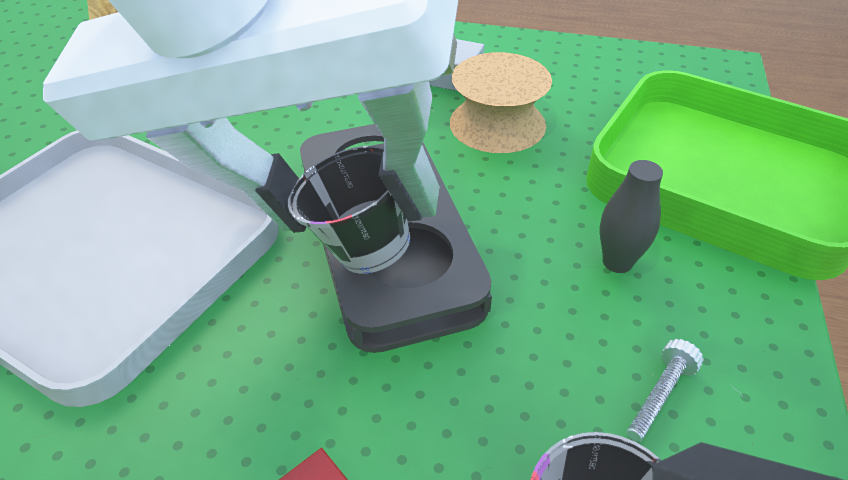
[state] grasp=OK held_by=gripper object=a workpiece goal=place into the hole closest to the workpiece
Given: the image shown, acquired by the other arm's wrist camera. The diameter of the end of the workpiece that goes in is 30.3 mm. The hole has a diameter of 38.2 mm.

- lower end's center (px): (375, 246)
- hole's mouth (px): (408, 253)
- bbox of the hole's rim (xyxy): [363, 222, 453, 287]
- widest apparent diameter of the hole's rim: 89 px
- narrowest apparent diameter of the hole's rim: 65 px
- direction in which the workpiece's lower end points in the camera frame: [0.30, 0.70, 0.65]
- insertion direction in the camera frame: [0.01, 0.69, 0.72]
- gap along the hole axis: 8.6 mm
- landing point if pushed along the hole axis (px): (376, 260)
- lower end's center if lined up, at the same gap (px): (407, 239)
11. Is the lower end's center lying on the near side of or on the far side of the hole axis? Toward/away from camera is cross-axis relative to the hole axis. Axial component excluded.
near side
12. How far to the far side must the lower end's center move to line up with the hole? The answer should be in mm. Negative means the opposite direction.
2.7
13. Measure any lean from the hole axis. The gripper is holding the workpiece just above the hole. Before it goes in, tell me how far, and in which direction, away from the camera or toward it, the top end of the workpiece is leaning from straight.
5 degrees, away from the camera
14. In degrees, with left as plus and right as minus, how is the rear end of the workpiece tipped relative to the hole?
+16°
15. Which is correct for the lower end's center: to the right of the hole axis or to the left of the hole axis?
left
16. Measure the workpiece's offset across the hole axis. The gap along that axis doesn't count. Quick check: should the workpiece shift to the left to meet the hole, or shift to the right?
It should shift to the right.
